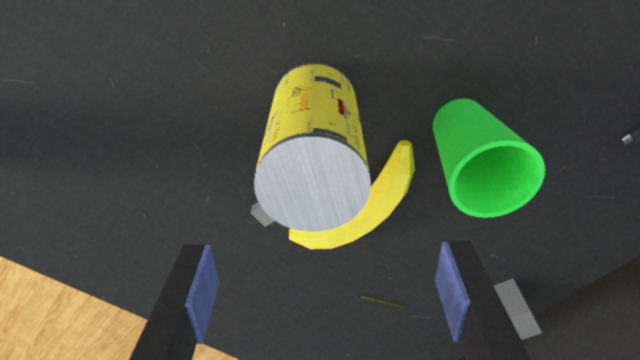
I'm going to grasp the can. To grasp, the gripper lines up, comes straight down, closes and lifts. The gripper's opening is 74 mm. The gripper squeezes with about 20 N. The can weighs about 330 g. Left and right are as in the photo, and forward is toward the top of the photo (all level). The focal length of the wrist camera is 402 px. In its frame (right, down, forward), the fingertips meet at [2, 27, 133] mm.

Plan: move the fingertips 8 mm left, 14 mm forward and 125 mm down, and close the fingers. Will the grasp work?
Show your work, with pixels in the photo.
Open fingertips: [245, 86] and [375, 84]
Their height above the table: 88 mm
Way in: clear.
Between the pads: nothing. They close 6 mm to the side of it.
Answer: No.
